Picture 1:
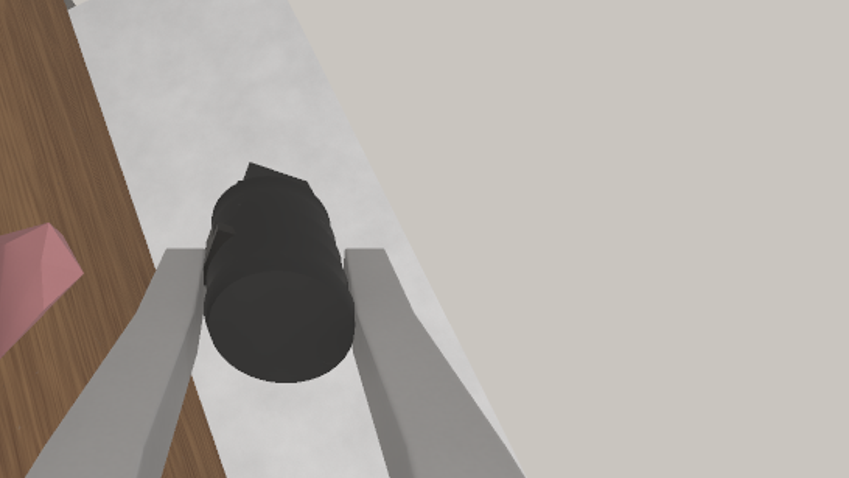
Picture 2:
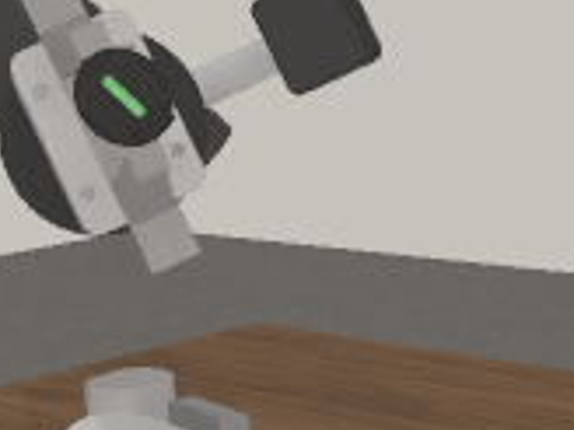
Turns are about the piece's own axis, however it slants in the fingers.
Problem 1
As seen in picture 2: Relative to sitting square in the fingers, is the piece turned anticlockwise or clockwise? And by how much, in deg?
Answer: 20 degrees anticlockwise
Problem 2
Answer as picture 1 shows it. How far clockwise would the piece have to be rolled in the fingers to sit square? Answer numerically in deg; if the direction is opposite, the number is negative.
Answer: -20
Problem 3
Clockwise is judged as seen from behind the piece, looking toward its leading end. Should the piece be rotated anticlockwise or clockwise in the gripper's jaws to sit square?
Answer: anticlockwise
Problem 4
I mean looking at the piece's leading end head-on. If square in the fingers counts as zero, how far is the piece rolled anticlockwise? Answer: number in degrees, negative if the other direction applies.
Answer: 20
